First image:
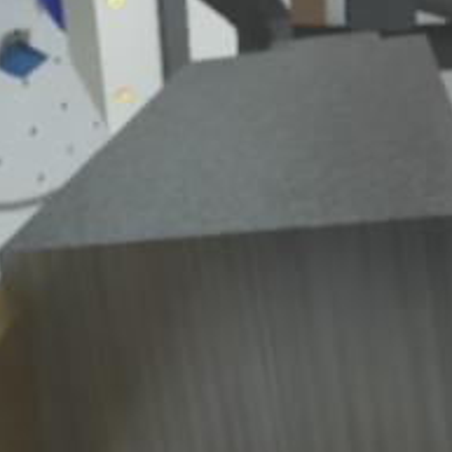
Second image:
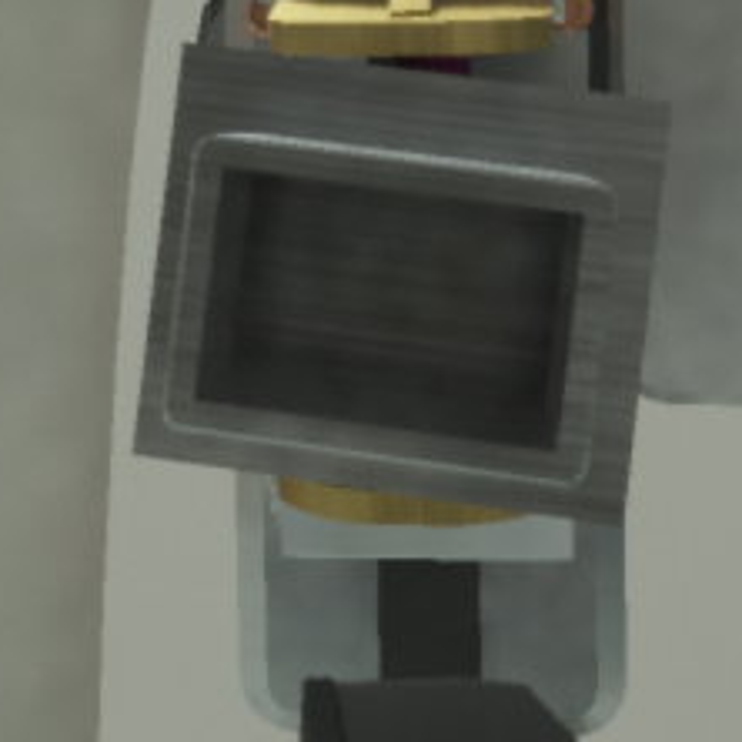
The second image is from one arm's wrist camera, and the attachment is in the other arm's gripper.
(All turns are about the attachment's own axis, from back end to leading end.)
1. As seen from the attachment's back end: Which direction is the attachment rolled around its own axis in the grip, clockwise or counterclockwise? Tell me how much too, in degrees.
counterclockwise, 7.8°

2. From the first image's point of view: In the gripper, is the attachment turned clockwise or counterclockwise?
counterclockwise

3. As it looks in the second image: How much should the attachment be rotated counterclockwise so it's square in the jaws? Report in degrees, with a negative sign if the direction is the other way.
7.8

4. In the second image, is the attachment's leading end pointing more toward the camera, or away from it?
toward
